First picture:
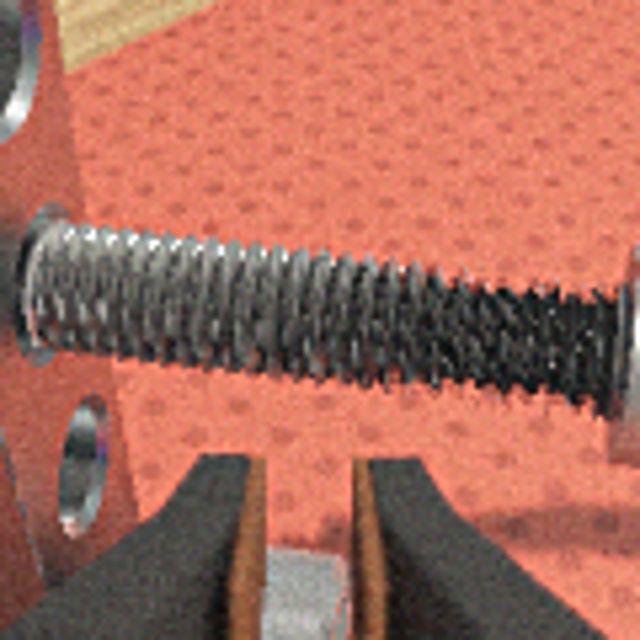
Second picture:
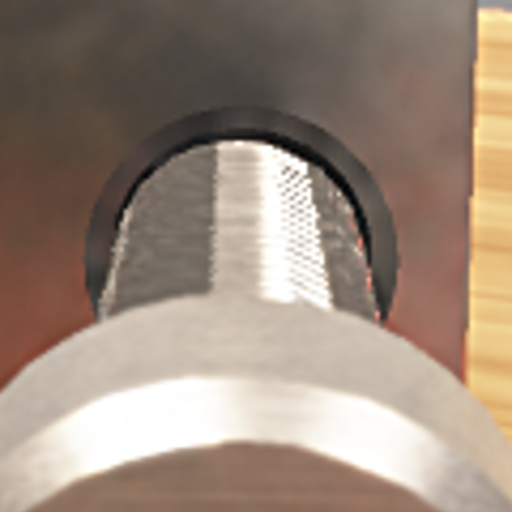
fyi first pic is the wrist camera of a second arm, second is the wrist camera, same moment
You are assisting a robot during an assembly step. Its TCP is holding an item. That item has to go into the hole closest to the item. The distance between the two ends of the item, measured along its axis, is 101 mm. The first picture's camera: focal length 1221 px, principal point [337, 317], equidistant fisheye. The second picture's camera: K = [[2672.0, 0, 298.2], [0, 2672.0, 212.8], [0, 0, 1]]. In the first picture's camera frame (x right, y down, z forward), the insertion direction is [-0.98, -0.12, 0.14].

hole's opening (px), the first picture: [47, 284]
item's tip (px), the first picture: [47, 284]
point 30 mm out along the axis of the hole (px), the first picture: [243, 307]
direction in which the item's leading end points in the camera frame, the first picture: [-0.98, -0.12, 0.14]
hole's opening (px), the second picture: [241, 262]
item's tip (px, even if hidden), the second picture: [238, 259]
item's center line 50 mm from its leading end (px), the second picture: [236, 427]
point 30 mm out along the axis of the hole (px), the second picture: [240, 350]
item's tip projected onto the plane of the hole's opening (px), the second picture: [238, 259]
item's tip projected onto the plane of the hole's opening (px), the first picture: [46, 284]

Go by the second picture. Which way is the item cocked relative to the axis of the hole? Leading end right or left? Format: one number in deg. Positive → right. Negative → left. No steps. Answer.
0
